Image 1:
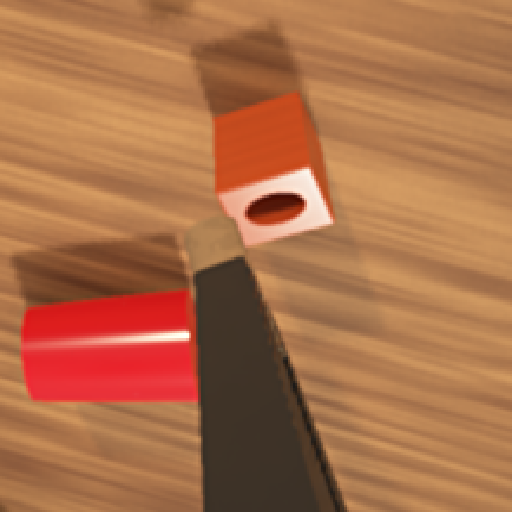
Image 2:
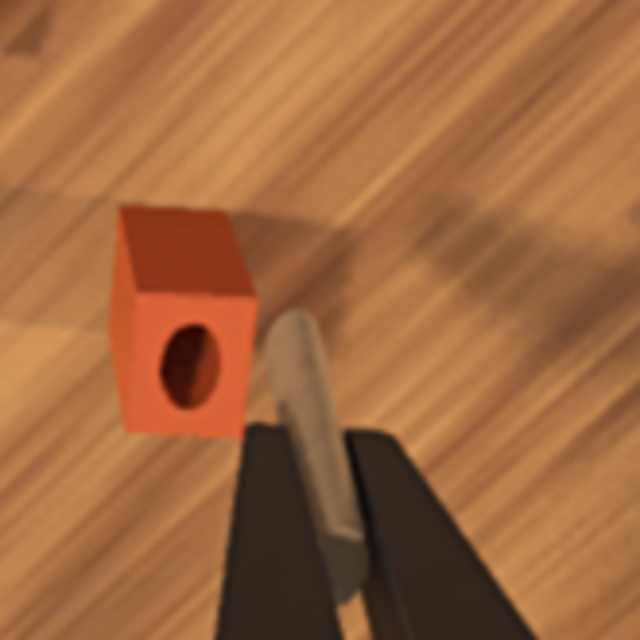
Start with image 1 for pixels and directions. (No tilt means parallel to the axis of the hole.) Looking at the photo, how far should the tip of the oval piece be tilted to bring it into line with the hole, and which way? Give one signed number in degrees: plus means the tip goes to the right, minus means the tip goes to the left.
10.3°
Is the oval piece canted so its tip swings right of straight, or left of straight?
Left
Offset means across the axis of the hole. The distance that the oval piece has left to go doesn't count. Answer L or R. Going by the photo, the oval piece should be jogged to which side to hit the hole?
R
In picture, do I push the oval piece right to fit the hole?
Yes
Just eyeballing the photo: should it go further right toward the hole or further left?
It should go further right.
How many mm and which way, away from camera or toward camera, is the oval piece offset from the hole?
4.7 mm toward the camera.
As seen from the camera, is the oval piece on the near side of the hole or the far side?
near
